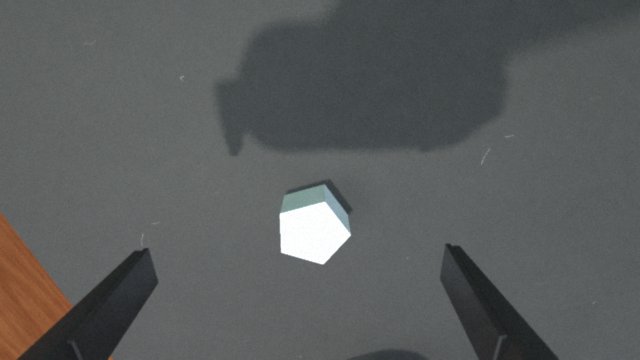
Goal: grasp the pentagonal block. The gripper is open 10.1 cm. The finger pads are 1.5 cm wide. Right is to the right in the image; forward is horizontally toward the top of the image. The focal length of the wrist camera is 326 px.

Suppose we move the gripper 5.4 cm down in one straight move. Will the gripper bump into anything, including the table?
No
